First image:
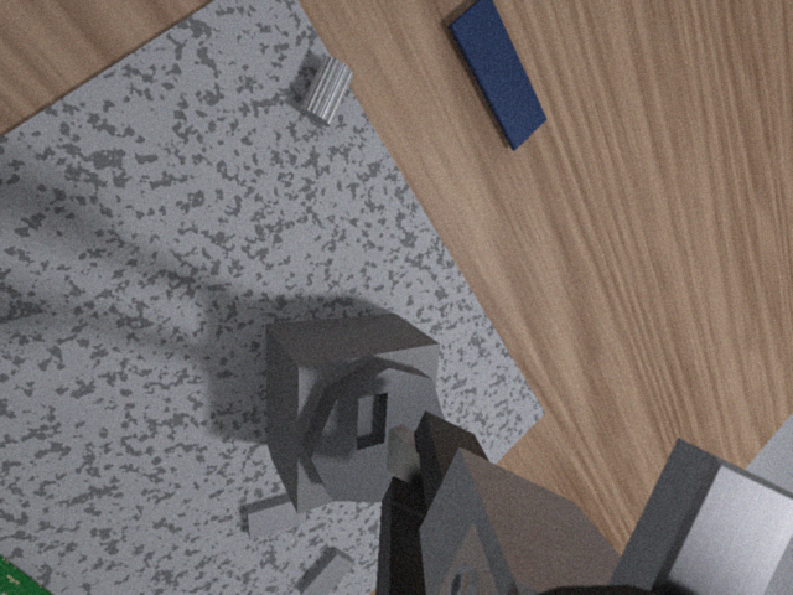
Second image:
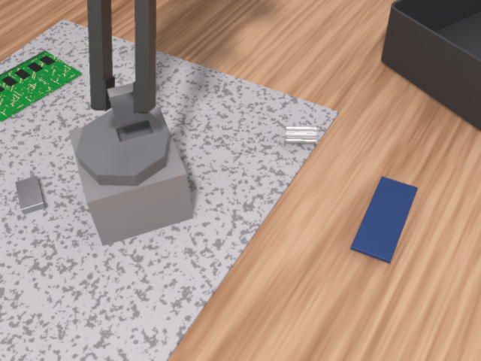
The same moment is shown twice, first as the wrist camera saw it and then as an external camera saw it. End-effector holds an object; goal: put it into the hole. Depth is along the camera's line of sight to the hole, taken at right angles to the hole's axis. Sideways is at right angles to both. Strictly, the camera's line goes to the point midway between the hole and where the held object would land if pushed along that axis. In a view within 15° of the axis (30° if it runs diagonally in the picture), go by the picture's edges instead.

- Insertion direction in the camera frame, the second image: [0.00, 0.61, 0.79]

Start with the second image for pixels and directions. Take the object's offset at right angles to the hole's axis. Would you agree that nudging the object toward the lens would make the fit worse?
Yes
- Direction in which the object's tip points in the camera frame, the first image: [-0.65, -0.23, 0.73]
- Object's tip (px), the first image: (393, 445)

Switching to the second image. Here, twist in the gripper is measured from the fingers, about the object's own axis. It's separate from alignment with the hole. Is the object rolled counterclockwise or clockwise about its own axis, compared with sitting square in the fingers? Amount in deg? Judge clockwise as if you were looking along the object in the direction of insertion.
25 deg counterclockwise
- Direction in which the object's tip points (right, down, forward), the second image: [-0.06, 0.47, 0.88]
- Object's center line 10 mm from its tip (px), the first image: (411, 459)
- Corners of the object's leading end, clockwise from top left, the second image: (113, 118), (138, 111), (141, 119), (116, 125)

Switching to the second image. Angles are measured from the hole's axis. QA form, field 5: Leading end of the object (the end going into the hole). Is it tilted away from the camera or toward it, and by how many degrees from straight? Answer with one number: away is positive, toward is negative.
10°

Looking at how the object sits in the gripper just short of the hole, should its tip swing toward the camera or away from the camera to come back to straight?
Its tip should swing 10° toward the camera.
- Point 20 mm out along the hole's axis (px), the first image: (397, 448)
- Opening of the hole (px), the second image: (134, 130)
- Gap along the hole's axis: 14.4 mm
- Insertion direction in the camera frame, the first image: [-0.51, -0.24, 0.83]
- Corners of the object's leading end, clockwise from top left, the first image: (388, 429), (401, 423), (398, 461), (386, 467)
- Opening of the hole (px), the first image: (372, 421)
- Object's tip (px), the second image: (127, 118)
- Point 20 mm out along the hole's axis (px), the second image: (129, 109)
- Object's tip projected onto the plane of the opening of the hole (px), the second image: (131, 133)
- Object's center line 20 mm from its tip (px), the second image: (123, 100)
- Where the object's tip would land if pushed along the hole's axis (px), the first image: (375, 426)

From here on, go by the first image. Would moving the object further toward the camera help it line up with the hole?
Yes

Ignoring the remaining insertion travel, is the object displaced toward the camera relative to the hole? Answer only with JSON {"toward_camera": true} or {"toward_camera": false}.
{"toward_camera": false}
